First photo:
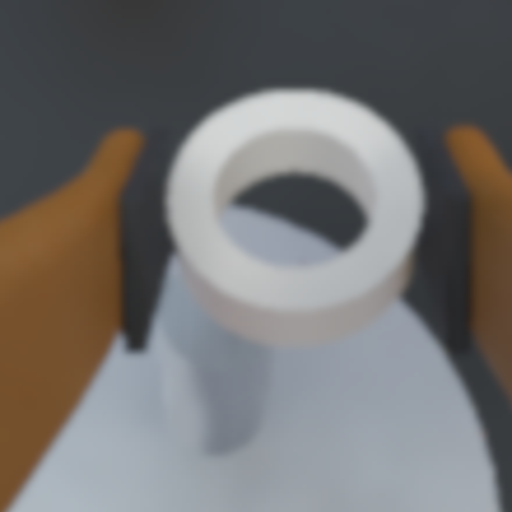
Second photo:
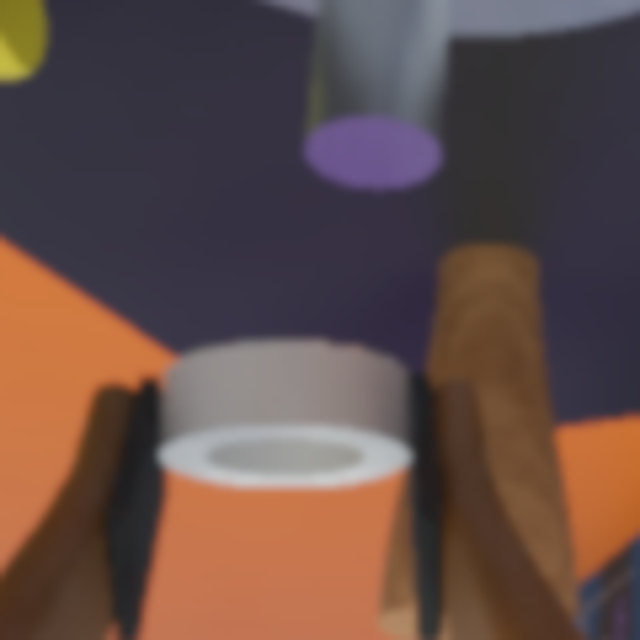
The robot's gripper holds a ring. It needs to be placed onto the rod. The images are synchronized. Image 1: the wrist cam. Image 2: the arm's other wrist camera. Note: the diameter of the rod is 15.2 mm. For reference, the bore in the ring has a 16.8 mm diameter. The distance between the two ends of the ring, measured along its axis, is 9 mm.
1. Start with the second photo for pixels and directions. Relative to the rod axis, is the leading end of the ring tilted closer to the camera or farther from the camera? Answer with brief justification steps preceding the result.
Leading end at (285, 378)
10 mm back along its center line: (285, 471)
If it were straight, that would be at (278, 468)
The difference has a component of 3.3 px farther from the camera
At about 3.26 px/mm, that's 3.3 / 3.26 = 1.0 mm
Its rear end leans asin(1.0 / 10) = 6° that way, so its leading end points closer to the camera
Answer: closer
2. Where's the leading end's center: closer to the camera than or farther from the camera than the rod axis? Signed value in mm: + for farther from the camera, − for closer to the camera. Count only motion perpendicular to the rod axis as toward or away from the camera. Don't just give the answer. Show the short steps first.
The second photo: leading end at (285, 378), rod at (373, 153)
The first photo: leading end at (294, 237), rod at (219, 310)
Let g be the gap along the axis, d the offset away from the second photo's camera, and s the offset to the right in the second photo
s ≈ -7.6 mm
In the second photo it looks 23.6 mm out along the axis: 0.86 g + 0.51 d + 0.01 s = 23.6
In the first photo it looks 8.1 mm out along the axis: 0.35 g + 0.94 d + 0.02 s = 8.1
Solving: g = 28.7 mm, d = -1.9 mm
Answer: -1.9
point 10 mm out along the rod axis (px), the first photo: (221, 280)
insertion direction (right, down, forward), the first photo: [-0.03, 0.52, 0.86]
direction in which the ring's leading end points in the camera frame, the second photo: [0.00, -0.97, 0.26]
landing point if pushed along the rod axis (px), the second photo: (305, 139)
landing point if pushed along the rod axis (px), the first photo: (279, 329)
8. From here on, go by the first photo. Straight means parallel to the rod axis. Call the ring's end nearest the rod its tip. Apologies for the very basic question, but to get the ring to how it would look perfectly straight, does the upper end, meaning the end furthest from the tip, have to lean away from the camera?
No
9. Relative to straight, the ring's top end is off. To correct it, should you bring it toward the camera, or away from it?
toward
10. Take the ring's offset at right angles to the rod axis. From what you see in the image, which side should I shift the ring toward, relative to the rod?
The left
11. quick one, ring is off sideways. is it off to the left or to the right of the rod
to the right
